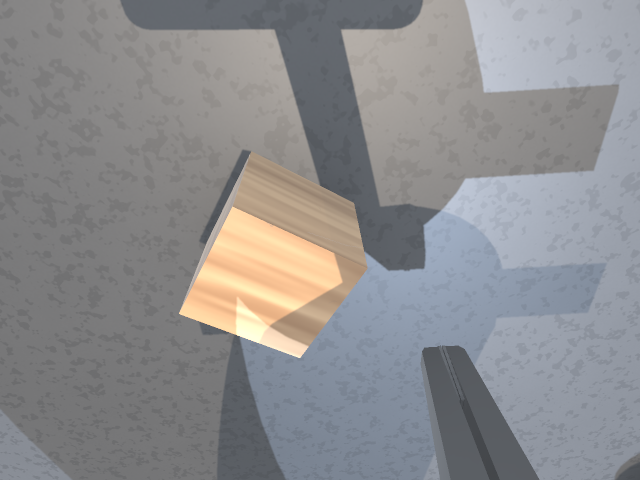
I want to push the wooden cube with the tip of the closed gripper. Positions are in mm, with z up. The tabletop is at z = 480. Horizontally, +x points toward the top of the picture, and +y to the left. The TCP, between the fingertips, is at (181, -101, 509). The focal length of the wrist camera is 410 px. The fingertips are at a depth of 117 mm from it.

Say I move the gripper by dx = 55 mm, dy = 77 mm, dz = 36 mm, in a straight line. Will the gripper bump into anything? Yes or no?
No

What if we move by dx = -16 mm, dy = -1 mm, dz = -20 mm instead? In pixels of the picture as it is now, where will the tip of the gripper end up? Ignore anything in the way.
(421, 340)

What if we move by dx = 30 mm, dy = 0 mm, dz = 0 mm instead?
(459, 265)

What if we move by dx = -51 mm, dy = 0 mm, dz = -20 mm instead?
(406, 404)
